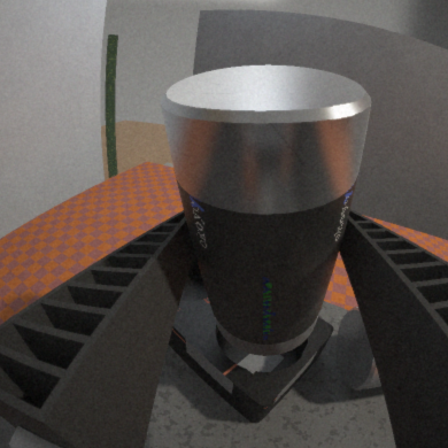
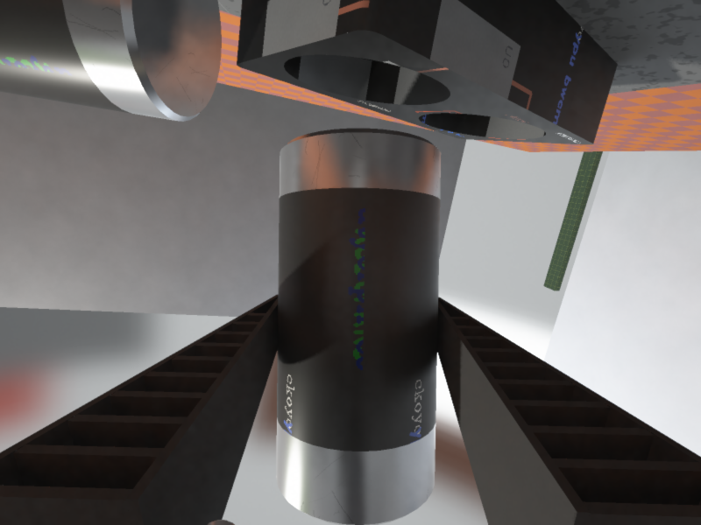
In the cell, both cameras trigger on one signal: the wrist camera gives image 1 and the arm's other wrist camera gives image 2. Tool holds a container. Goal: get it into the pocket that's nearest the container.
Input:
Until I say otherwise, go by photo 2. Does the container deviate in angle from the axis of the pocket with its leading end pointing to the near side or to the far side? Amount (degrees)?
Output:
far side, 12°
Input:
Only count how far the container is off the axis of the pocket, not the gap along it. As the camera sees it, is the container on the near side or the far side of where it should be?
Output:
the near side
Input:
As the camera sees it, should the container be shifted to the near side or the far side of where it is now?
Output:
the far side
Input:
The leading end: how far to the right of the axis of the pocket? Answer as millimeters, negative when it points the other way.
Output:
1.7
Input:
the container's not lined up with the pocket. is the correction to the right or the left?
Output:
to the left
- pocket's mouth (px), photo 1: x=262, y=331
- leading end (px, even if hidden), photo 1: x=266, y=309
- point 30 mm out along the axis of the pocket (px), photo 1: x=270, y=302
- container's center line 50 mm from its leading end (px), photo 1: x=266, y=256
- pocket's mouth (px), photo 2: x=367, y=84
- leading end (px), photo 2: x=360, y=153
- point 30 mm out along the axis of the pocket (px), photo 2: x=354, y=164
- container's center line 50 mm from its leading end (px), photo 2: x=358, y=280
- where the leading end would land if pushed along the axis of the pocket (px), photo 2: x=371, y=83
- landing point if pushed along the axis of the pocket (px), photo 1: x=260, y=333
